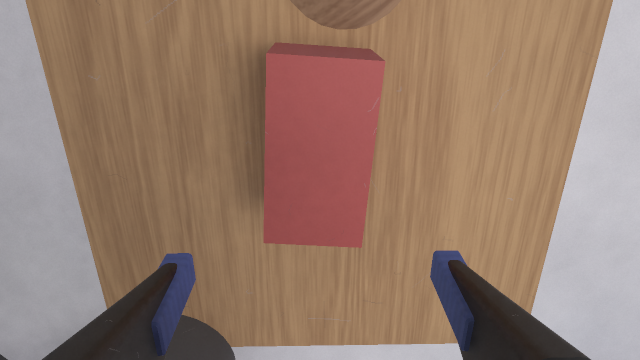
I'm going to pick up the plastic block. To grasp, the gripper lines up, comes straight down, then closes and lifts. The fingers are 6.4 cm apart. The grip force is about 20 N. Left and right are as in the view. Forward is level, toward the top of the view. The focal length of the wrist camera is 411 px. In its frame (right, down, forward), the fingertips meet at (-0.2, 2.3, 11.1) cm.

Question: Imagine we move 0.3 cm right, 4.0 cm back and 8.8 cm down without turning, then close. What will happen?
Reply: It's held firmly, and lifts cleanly.

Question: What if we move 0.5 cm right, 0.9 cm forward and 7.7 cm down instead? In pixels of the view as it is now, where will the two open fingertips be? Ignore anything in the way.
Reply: (250, 144) and (397, 143)

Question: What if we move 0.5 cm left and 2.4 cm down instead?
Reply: (199, 222) and (397, 220)

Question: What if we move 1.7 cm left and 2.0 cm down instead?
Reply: (157, 229) and (361, 227)

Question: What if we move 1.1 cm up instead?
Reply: (182, 294) and (443, 291)
